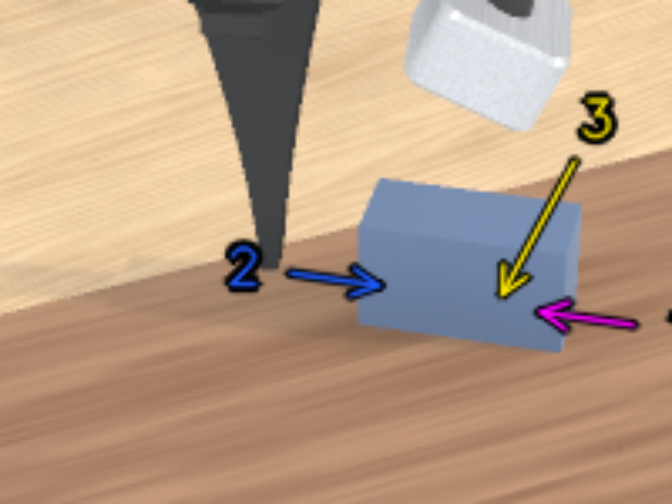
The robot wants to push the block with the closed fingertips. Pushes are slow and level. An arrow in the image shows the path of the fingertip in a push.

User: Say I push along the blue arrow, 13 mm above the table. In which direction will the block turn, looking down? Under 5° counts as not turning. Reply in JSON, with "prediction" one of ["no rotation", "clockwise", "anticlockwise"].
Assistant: {"prediction": "anticlockwise"}
